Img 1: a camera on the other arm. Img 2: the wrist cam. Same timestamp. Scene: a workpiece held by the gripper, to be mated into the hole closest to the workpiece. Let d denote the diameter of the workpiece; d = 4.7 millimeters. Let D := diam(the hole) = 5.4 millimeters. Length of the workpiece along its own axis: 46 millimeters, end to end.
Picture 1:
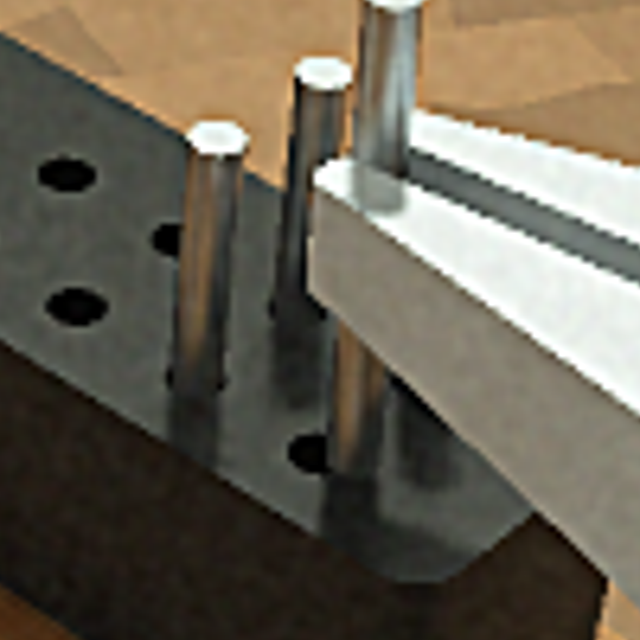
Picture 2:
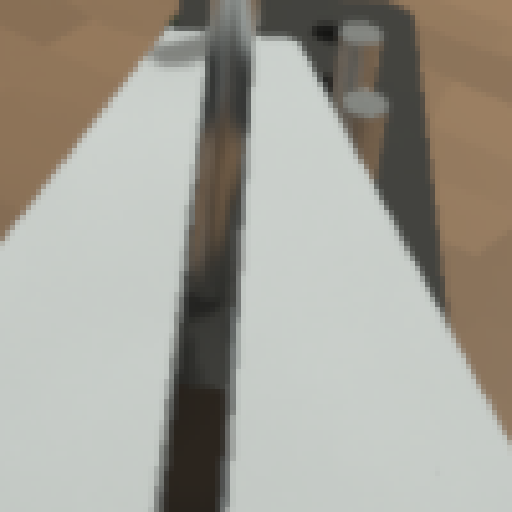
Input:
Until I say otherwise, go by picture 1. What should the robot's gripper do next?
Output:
Move the workpiece 2.8 mm to the left and 2.0 mm further from the camera. Then guide it straight in.
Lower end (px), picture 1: (352, 458)
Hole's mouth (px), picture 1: (319, 454)
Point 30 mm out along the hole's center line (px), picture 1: (354, 167)
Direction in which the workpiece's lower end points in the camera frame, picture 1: [-0.04, 0.73, 0.69]
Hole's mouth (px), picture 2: (211, 277)
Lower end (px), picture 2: (209, 286)
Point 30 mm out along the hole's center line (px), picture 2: (234, 54)
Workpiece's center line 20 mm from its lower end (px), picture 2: (222, 137)
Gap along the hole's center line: 1.7 mm
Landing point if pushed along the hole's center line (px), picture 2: (208, 297)
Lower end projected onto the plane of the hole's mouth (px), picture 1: (350, 473)
